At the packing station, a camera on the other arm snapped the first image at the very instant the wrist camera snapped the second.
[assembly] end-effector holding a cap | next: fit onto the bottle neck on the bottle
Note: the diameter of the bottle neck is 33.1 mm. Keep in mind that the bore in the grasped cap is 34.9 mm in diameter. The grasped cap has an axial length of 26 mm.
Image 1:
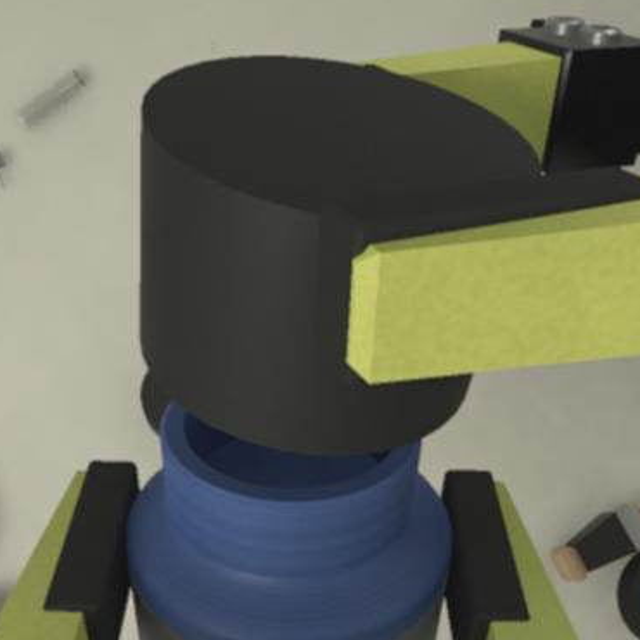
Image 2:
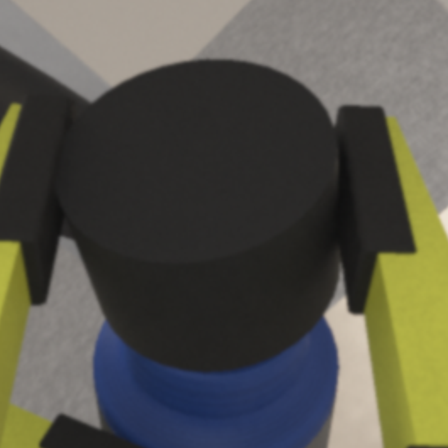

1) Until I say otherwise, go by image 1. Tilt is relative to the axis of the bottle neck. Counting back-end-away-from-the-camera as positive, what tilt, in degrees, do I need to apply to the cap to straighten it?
5 degrees
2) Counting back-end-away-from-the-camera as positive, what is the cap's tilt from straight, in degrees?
-5 degrees
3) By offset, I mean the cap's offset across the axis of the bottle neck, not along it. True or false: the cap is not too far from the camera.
False
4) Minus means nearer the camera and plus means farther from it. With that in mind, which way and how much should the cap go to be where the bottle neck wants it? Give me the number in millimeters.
-1 mm
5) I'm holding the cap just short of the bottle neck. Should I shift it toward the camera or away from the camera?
I should shift it toward the camera.
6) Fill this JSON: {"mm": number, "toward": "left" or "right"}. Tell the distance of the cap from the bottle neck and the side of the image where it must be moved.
{"mm": 2, "toward": "left"}
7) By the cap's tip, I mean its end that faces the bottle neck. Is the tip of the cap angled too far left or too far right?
Too far left
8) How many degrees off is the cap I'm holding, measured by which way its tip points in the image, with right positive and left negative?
-7°
